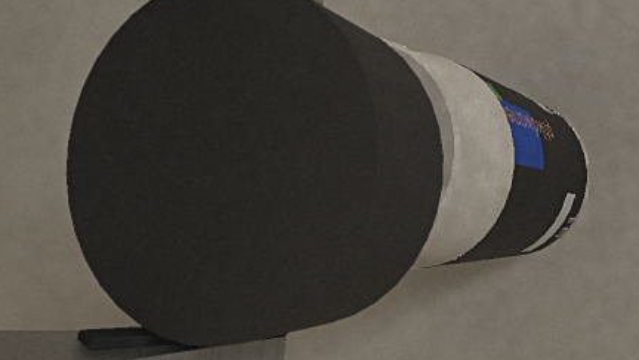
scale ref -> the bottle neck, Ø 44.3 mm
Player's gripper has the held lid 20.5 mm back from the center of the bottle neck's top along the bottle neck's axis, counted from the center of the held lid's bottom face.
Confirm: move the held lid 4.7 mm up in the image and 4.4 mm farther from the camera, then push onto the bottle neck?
Not yet. Swing the held lid's rear end 4° farther from the camera, pivoting on its leading end. Then make that move, and guide it straight on.
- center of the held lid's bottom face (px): (302, 171)
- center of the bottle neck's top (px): (354, 151)
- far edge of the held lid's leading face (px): (179, 153)
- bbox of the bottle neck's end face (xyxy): [265, 41, 453, 262]
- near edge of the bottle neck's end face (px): (452, 164)
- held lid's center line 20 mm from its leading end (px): (219, 158)
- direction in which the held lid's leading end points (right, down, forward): [0.31, 0.06, 0.95]
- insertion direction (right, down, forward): [0.38, 0.05, 0.92]
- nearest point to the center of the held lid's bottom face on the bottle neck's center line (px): (284, 139)
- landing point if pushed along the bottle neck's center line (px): (370, 178)
